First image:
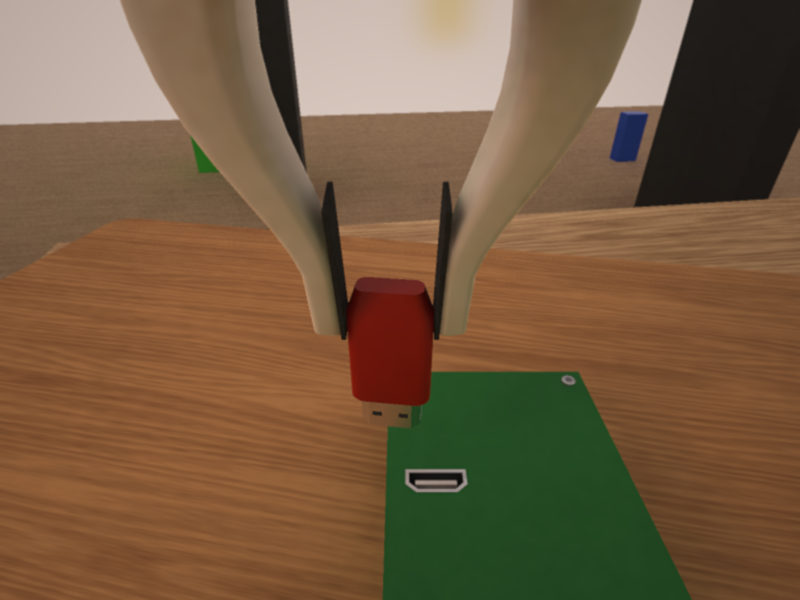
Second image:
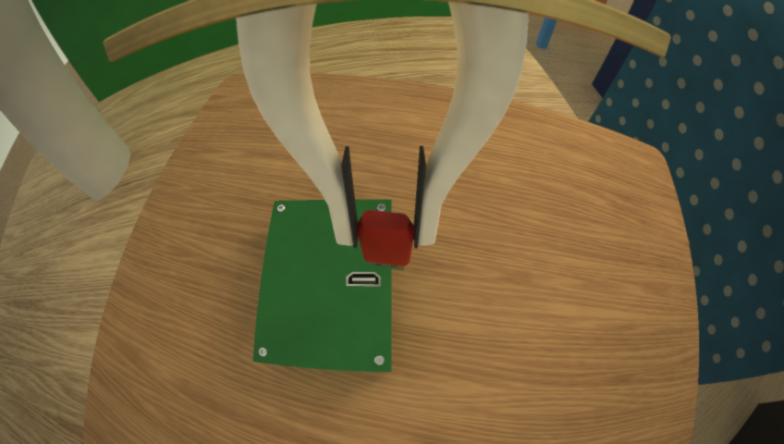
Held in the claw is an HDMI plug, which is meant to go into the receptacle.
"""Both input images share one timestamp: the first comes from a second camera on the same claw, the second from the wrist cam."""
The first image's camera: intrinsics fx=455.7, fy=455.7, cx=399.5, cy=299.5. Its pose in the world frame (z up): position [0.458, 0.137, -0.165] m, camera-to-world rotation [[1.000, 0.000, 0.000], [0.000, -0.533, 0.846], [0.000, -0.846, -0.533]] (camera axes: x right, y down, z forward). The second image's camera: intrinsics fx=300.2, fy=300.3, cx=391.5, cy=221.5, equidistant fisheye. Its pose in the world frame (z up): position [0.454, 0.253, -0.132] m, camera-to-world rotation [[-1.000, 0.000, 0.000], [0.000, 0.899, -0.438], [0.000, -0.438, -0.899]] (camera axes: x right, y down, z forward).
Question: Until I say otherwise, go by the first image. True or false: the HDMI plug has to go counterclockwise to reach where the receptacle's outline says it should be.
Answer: True.

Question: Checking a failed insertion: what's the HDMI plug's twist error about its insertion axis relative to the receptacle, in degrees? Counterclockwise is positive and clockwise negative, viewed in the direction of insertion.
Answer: -7.0°
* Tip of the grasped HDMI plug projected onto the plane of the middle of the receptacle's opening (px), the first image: (392, 481)
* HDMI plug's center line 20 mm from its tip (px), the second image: (386, 244)
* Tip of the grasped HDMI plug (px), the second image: (387, 263)

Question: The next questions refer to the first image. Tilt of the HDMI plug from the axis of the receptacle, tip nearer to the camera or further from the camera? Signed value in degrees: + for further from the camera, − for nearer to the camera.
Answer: 1.4

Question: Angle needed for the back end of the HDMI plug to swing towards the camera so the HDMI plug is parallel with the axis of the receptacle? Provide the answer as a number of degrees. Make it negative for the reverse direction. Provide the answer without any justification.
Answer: -1.4
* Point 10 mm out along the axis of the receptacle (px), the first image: (437, 456)
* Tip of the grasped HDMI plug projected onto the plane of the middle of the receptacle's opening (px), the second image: (387, 278)
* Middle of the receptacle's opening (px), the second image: (363, 278)
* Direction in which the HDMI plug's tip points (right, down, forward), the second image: [0.00, 0.46, 0.89]
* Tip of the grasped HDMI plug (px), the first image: (391, 419)
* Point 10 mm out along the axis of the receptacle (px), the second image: (361, 273)

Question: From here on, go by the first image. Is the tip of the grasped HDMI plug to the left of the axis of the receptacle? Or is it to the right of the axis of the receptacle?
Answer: Left

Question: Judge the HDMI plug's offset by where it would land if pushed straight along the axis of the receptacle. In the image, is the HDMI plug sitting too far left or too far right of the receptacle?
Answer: Left
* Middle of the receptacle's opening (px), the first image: (436, 480)

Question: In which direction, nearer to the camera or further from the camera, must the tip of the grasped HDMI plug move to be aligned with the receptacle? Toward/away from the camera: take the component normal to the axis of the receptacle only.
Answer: Further

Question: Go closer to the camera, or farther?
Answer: Farther.
